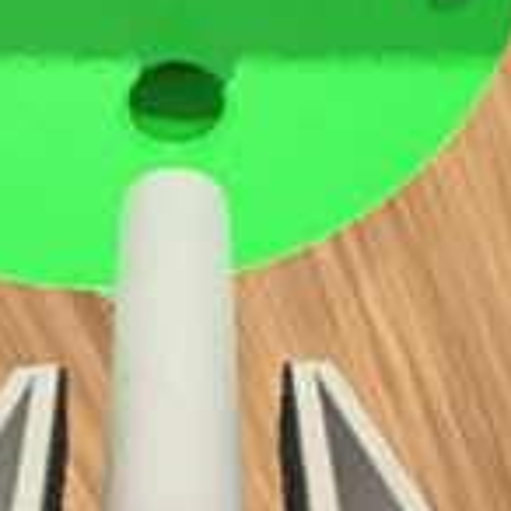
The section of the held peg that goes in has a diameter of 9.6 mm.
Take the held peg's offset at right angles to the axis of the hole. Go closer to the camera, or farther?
Farther.
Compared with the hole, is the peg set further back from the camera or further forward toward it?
Further forward
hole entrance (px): (176, 109)
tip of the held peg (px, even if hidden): (174, 202)
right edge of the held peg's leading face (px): (213, 202)
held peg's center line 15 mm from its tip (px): (174, 327)
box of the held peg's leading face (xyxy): [136, 171, 213, 233]
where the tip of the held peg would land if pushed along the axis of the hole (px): (174, 103)
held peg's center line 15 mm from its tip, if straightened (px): (174, 327)
